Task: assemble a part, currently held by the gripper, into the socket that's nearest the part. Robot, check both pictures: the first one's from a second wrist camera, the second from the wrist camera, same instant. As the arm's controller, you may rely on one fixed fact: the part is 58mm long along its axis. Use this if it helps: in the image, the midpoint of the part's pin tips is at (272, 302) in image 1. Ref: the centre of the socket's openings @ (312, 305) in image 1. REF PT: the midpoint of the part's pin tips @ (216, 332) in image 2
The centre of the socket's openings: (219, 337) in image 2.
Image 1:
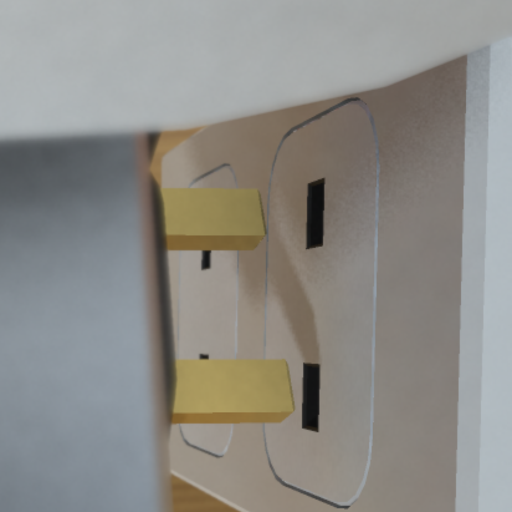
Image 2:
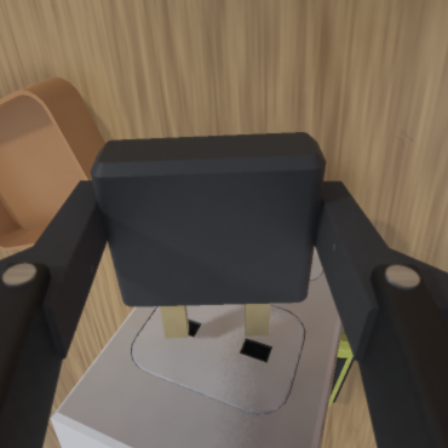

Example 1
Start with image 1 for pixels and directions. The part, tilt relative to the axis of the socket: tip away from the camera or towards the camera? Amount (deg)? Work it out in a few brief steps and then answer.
Tip at (272, 302)
10 mm back along its center line: (189, 302)
If it were straight, that would be at (188, 301)
The difference has a component of 1.4 px towards the camera
At about 2.1 px/mm, that's 1.4 / 2.1 = 0.7 mm
Its back end leans asin(0.7 / 10) = 4° that way, so its tip points away from the camera
=> away, 4°
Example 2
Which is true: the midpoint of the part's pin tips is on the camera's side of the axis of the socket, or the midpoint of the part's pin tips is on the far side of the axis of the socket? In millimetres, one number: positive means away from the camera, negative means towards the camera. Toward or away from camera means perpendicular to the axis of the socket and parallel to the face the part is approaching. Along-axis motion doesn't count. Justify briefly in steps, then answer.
Image 1: tip at (272, 302), socket at (312, 305)
Image 2: tip at (216, 332), socket at (219, 337)
Let g be the gap along the axis, d the offset away from image 1's camera, and s the offset downward in image 1
s ≈ -0.2 mm
In image 1 it looks 4.5 mm out along the axis: 0.94 g + 0.34 d = 4.5
In image 2 it looks 1.4 mm out along the axis: 0.63 g + 0.72 d + 0.29 s = 1.4
Solving: g = 5.9 mm, d = -3.2 mm
=> -3.2
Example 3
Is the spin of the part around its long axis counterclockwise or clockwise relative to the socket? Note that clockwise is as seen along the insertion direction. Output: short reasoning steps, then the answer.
Across its tip, its midline runs from (255, 196) to (291, 417)
Matched to the socket, that would run from (272, 182) to (272, 422)
So it's rolled about 22° counterclockwise
=> counterclockwise
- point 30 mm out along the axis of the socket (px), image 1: (64, 300)
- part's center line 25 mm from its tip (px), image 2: (213, 267)
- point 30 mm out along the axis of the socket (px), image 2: (221, 258)
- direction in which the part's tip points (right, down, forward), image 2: [0.05, 0.81, 0.58]
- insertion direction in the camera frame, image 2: [0.00, 0.84, 0.54]
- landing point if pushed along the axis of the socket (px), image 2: (216, 345)
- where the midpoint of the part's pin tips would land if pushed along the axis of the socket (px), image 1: (322, 303)
